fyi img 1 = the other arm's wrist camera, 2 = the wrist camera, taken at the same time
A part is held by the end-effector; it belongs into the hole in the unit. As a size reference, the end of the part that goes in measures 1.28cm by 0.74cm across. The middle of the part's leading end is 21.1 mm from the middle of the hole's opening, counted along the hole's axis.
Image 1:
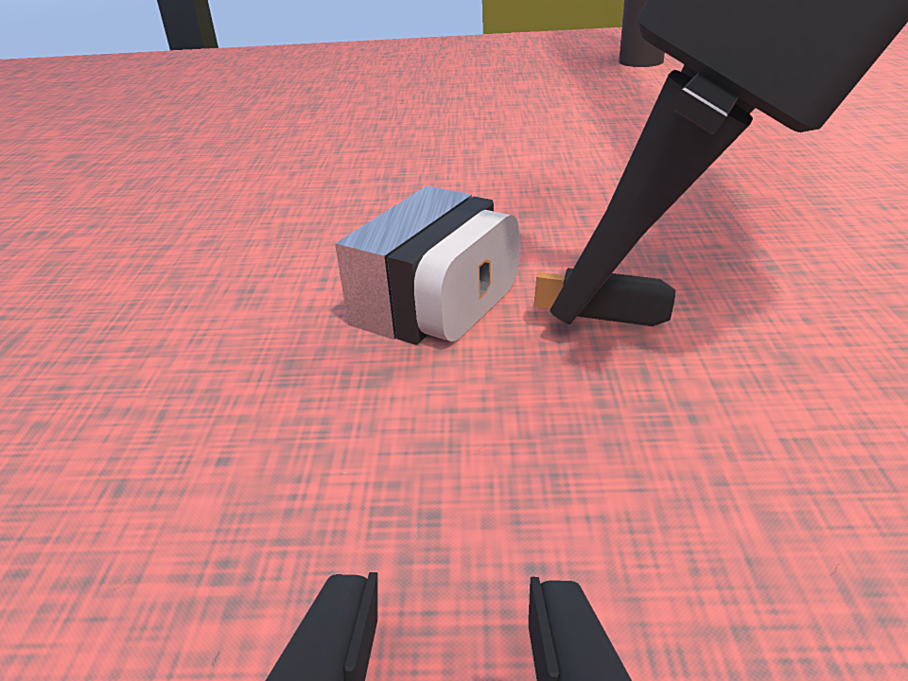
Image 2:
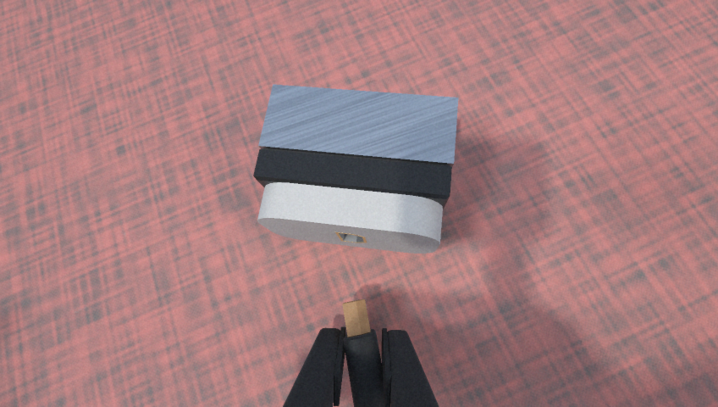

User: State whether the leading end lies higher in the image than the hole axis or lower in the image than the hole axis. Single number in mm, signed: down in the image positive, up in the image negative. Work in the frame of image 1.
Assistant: -1.1
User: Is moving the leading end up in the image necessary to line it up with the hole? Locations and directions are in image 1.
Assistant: no
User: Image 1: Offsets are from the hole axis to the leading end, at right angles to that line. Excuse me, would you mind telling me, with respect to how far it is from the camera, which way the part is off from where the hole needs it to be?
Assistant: Too far from the camera
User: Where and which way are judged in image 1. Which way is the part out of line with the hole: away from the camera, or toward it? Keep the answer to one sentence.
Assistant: It is out of line away from the camera.
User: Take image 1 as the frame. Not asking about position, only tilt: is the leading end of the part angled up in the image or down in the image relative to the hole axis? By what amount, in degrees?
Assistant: down, 7°
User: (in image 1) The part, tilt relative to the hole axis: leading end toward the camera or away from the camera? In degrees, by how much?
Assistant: toward, 17°
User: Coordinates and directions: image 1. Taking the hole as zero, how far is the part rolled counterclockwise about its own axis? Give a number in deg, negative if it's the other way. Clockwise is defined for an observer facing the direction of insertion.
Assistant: -4
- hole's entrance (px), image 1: (484, 277)
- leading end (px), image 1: (536, 287)
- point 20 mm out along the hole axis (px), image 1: (529, 288)
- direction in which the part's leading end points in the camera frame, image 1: [-0.97, -0.14, 0.19]
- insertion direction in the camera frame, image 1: [-0.85, -0.26, 0.46]
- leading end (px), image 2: (354, 300)
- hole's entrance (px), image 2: (352, 238)
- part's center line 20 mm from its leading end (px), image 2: (364, 363)
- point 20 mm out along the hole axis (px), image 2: (343, 295)
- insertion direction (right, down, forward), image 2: [0.13, -0.95, 0.27]
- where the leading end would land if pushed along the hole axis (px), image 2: (362, 240)
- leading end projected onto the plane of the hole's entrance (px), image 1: (489, 275)
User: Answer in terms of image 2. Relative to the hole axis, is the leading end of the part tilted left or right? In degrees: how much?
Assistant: left, 18°
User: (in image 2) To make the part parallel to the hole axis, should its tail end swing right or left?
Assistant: left
